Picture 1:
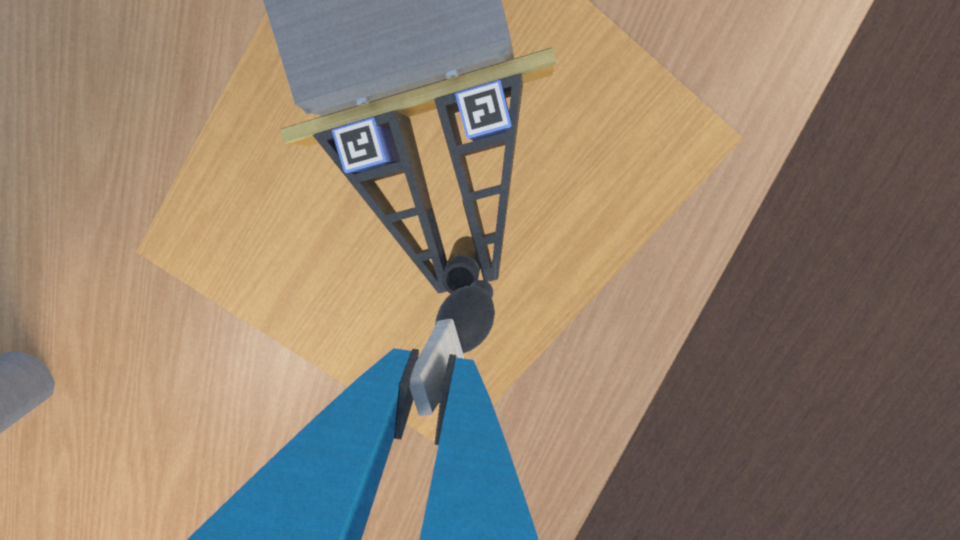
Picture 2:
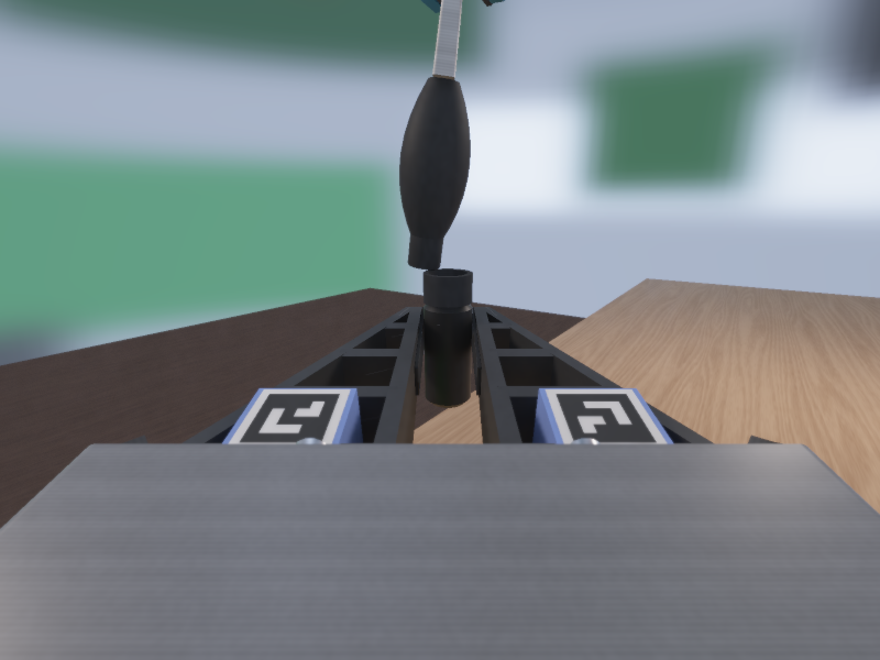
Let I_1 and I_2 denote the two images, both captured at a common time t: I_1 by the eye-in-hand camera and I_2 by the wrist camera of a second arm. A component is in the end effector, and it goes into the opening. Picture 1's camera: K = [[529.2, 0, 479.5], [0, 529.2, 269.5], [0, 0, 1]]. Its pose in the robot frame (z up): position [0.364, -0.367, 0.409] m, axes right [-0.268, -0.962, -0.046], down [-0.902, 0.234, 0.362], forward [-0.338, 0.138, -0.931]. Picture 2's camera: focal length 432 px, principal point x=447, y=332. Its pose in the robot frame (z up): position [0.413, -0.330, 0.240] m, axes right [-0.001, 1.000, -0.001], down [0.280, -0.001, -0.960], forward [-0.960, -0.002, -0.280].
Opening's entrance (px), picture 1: x=460, y=280
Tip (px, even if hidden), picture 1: x=481, y=291
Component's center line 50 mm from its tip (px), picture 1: x=448, y=347
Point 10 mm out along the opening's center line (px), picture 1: x=457, y=289
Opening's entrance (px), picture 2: x=447, y=272
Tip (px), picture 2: x=423, y=265
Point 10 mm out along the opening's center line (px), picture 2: x=447, y=235
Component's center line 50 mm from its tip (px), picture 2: x=445, y=66
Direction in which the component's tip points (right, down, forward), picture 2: [-0.13, 0.92, 0.38]
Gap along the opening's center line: 1 mm
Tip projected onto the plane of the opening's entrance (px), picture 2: x=423, y=269
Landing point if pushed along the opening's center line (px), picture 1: x=481, y=290

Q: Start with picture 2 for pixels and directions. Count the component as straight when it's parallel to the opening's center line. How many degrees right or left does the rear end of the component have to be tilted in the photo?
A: 7° left.

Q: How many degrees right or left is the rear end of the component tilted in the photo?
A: 7° right.

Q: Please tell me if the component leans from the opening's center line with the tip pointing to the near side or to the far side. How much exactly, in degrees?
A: Far side, 5°

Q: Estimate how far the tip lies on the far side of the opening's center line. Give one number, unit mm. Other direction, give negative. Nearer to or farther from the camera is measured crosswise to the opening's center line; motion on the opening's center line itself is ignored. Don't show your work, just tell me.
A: +6

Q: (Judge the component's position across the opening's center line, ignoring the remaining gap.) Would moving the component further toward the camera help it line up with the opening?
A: Yes

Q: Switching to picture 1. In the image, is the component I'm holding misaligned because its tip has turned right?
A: Yes
